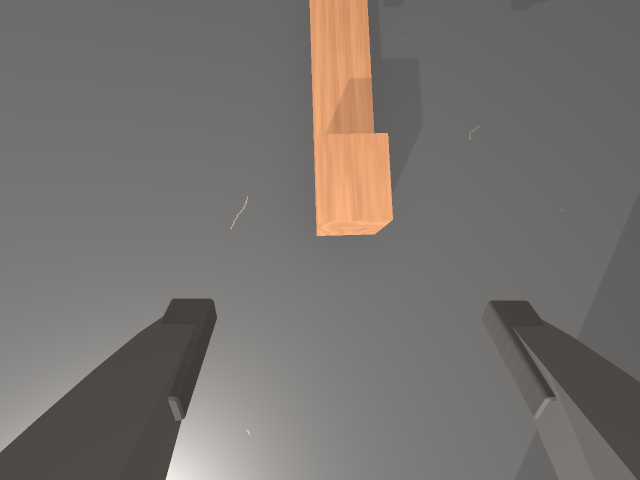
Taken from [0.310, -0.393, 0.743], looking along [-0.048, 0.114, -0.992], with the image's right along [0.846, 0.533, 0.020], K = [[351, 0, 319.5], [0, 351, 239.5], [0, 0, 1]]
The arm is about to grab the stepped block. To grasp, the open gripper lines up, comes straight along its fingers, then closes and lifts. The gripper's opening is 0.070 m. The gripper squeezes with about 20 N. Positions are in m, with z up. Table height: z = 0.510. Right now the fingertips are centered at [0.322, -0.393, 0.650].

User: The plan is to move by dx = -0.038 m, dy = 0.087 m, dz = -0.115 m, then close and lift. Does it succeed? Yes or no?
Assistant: Yes

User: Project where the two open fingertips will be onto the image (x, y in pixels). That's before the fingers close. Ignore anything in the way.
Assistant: [294, 140] and [407, 142]

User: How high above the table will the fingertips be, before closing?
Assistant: 0.025 m

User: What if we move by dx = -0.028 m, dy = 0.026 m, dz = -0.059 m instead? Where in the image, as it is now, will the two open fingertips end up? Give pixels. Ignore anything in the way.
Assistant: [234, 212] and [392, 214]

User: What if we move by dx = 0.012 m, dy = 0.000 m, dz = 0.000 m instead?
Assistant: [254, 333] and [523, 335]

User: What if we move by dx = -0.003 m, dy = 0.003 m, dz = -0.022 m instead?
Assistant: [232, 291] and [447, 292]

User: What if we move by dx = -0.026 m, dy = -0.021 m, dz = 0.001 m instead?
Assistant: [82, 323] and [358, 324]

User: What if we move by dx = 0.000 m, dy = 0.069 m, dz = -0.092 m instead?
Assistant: [334, 187] and [462, 188]

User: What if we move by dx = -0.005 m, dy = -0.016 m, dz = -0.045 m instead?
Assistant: [212, 328] and [395, 329]

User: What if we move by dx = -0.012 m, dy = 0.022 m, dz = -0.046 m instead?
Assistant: [253, 235] and [429, 237]
